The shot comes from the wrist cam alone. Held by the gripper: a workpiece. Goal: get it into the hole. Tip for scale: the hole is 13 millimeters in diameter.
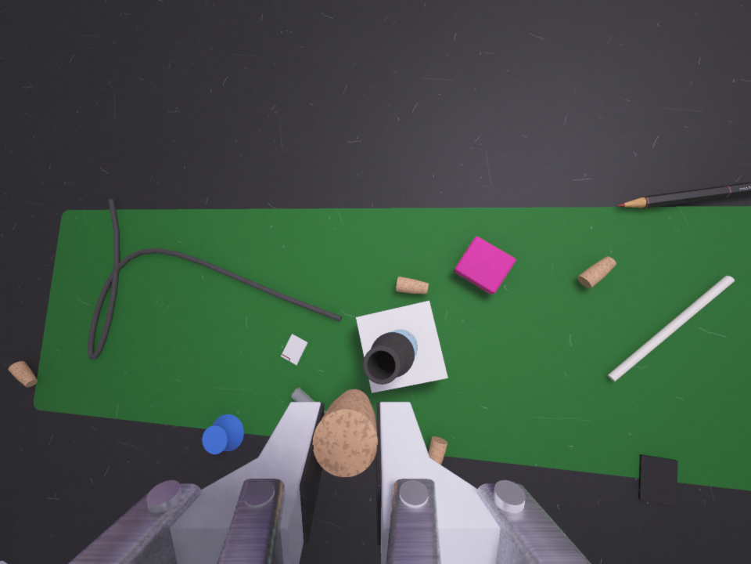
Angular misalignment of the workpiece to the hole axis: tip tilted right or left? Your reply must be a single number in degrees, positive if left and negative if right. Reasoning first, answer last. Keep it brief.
Tip at [353, 406]
20 mm back along its center line: [347, 431]
If it were straight, that would be at [333, 429]
The difference has a component of 14.0 px right
At about 4.43 px/mm, that's 14.0 / 4.43 = 3.2 mm
Its tail end leans asin(3.2 / 20) = 9° that way, so its tip points left
Final answer: 9
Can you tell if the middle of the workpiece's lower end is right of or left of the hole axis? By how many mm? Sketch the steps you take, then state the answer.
Tip at [353, 406], hole at [381, 365]
Gap along the axis ≈ 57.9 mm
Pushed straight in, it lands at [382, 373]
Its miss has a component of 1.0 px right
Scale that way ≈ 2.2 px/mm
Offset = 1.0 / 2.2 = 0.5 mm
Final answer: right, 0.5 mm
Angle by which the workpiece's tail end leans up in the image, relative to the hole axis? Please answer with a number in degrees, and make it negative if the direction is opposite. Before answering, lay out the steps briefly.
Tip at [353, 406]
20 mm back along its center line: [347, 431]
If it were straight, that would be at [333, 429]
The difference has a component of 1.8 px down in the image
At about 4.76 px/mm, that's 1.8 / 4.76 = 0.4 mm
Its tail end leans asin(0.4 / 20) = 1° that way, so its tip points up in the image
Final answer: -1
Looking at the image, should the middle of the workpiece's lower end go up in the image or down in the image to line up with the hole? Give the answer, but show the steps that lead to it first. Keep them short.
Tip at [353, 406], hole at [381, 365]
Gap along the axis ≈ 57.9 mm
Pushed straight in, it lands at [382, 373]
Its miss has a component of 8.4 px down in the image
Scale that way ≈ 2.27 px/mm
Offset = 8.4 / 2.27 = 3.7 mm
Final answer: up
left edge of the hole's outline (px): [367, 364]
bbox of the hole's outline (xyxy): [367, 350, 395, 379]
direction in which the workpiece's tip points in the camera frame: [0.00, 0.09, 1.00]
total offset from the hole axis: 3.7 mm
